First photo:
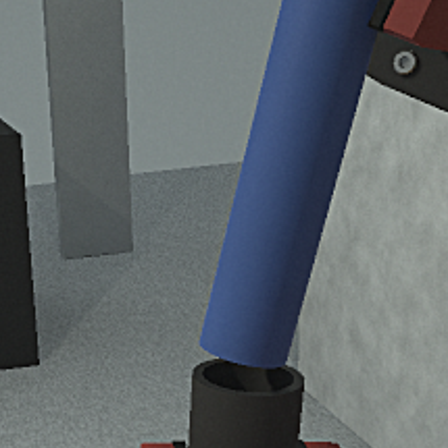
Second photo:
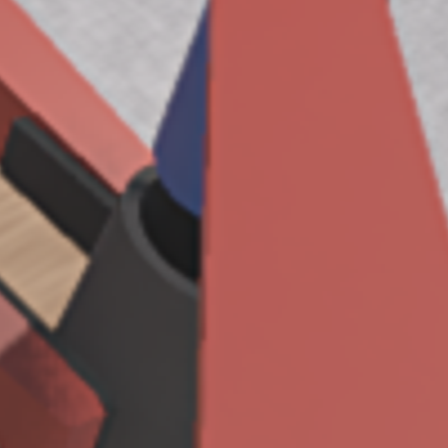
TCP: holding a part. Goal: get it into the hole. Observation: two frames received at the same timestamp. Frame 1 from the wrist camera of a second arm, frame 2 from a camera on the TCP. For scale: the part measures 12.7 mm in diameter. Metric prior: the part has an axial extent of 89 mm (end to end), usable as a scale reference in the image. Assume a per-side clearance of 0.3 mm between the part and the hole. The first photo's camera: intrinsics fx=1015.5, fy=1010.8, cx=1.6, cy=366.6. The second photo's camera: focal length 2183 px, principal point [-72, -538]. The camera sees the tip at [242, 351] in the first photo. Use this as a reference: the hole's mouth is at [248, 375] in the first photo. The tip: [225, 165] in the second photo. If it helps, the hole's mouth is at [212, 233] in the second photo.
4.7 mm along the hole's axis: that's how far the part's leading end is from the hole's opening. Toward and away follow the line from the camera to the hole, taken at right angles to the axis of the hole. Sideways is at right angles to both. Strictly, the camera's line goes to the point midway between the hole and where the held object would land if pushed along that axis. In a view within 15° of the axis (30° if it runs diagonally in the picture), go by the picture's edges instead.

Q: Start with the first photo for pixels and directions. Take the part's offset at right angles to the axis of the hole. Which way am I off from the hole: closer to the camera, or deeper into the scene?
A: Closer to the camera.
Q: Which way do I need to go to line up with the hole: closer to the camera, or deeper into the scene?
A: Deeper into the scene.
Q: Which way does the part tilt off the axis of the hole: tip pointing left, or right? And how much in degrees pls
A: Left, 9°
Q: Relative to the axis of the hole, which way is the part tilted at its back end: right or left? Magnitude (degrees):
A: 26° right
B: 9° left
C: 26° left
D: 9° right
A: D
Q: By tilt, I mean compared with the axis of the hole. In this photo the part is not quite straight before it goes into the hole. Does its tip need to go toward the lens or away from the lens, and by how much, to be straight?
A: Away from the lens, 3°
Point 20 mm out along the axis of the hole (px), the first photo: [258, 244]
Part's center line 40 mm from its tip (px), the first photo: [316, 68]
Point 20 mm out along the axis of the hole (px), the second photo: [305, 55]
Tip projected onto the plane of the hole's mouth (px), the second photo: [204, 205]
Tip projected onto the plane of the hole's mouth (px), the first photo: [240, 382]
